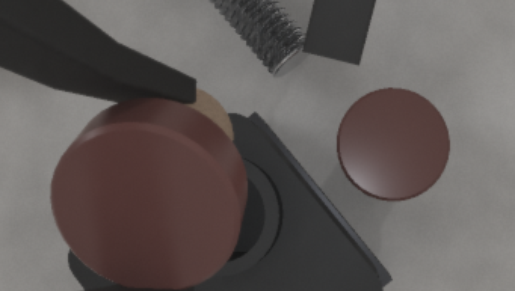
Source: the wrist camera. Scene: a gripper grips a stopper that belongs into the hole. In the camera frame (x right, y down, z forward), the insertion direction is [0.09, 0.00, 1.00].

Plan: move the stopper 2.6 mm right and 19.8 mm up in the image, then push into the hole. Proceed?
Not yet. That move goes the wrong way. Swing the stopper's tail end 29° up in the image, pivoting on its leading end. Move the stopper 2.6 mm right and 19.8 mm down in the image. Then push it straight in.
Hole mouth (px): (217, 214)
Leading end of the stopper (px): (181, 133)
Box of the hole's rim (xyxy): [170, 166, 265, 262]
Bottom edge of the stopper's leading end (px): (186, 179)
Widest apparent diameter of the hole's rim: 96 px
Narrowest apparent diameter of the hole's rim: 93 px
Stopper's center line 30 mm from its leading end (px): (150, 196)
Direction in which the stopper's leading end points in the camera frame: [0.06, -0.49, 0.87]
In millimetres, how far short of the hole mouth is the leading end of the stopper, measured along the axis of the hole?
Unclear when looking along the axis: about 14 to 33 mm. A look from the side would help.
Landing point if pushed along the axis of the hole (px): (208, 143)
